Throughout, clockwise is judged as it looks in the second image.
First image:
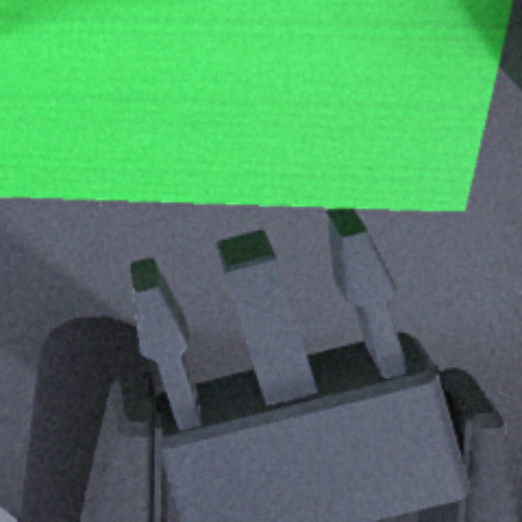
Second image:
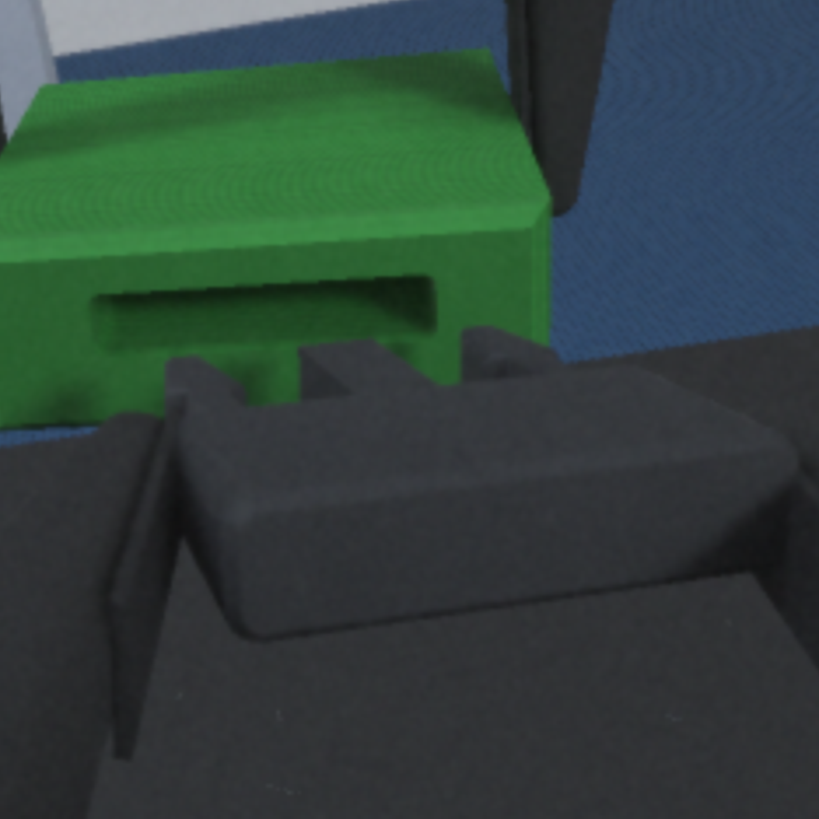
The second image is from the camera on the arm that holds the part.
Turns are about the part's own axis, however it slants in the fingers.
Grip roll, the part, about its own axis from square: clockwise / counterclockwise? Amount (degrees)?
3° counterclockwise
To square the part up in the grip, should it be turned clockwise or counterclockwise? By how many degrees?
3° clockwise
